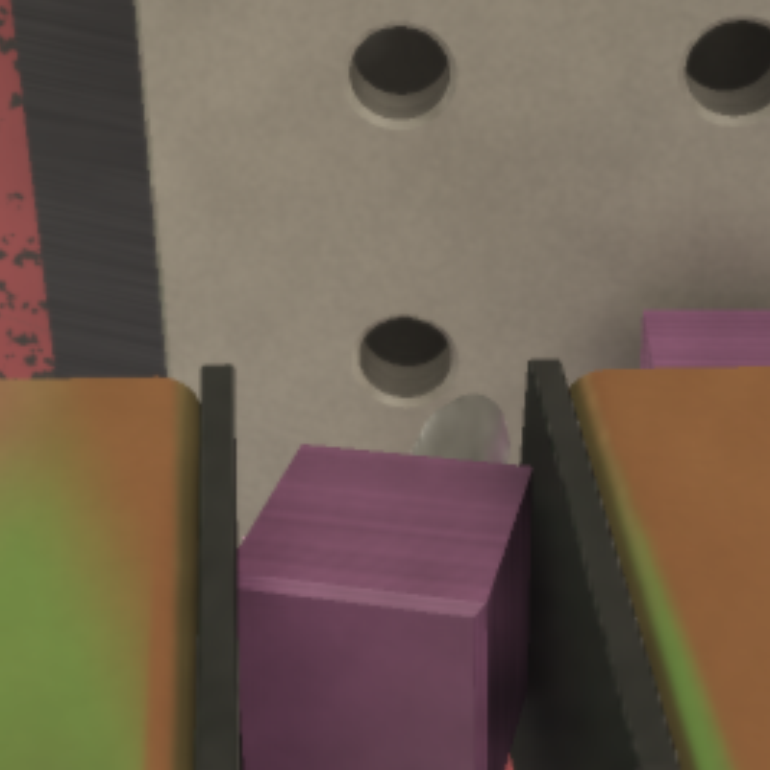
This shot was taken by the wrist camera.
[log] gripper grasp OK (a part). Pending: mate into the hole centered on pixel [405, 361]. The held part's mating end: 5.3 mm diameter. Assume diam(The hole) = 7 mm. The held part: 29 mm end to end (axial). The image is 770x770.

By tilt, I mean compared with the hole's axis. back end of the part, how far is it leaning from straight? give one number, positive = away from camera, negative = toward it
-6°
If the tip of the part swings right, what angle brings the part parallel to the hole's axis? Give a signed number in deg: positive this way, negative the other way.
-11
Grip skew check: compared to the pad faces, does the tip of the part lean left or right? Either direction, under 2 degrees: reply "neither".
Right
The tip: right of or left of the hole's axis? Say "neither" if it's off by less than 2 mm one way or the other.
Right
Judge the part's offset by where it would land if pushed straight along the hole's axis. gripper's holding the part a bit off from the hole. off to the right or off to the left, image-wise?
to the right
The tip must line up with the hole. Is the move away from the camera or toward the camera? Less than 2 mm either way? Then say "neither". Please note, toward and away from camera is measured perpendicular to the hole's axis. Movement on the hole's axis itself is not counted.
Away
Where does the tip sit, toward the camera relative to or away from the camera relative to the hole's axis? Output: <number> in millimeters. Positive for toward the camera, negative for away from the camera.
+11
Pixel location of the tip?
[475, 420]
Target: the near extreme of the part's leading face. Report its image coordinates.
[476, 394]
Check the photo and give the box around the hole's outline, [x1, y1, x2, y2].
[358, 321, 451, 401]
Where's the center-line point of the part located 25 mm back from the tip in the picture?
[376, 655]
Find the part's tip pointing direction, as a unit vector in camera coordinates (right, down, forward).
[0.30, -0.33, 0.89]
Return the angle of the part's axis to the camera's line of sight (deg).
29 degrees
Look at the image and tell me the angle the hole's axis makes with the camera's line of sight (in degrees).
31 degrees
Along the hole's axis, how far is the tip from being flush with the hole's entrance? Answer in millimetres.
25 mm
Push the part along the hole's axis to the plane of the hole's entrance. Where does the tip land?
[471, 233]
